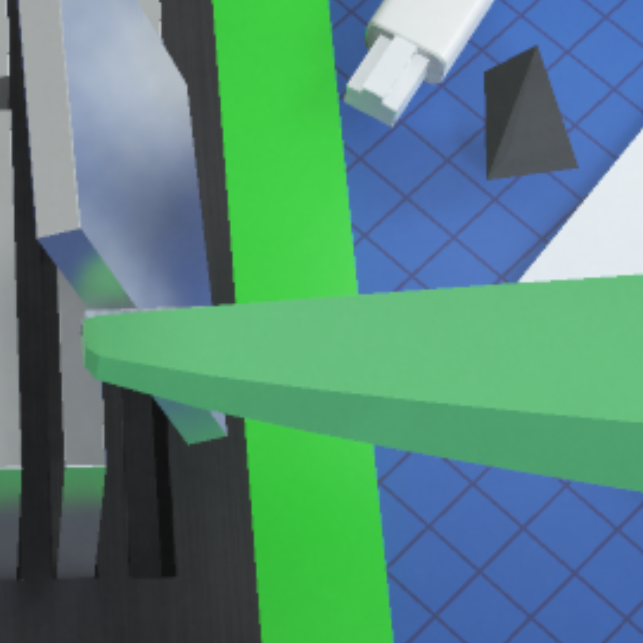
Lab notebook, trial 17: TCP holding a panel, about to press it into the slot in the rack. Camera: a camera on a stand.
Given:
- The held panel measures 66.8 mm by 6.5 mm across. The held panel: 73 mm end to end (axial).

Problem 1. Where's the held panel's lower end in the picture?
(187, 258)
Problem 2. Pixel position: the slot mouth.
(143, 397)
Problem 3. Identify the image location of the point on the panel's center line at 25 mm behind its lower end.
(142, 188)
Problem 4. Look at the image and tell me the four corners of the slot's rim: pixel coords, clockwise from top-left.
(112, 230), (154, 229), (175, 575), (130, 576)
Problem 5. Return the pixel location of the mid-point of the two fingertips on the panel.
(64, 126)
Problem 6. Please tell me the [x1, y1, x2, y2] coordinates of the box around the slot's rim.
[112, 229, 175, 576]
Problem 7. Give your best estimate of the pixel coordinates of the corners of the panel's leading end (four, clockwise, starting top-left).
(150, 93), (187, 85), (227, 436), (188, 445)
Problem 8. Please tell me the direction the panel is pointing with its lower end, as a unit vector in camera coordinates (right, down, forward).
[0.33, 0.50, 0.80]
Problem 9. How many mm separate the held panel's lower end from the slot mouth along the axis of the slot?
45 mm
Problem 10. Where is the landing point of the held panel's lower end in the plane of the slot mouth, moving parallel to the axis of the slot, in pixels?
(170, 380)
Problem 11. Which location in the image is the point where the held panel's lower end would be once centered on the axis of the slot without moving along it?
(158, 275)
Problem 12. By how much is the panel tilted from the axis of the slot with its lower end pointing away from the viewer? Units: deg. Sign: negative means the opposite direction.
4
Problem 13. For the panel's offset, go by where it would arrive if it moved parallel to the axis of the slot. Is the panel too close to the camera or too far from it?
Too far
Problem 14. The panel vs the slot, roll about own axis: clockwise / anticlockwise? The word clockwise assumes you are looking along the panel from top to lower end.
anticlockwise
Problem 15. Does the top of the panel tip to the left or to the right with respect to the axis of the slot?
left
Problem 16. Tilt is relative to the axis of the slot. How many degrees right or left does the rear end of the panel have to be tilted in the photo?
20° right.
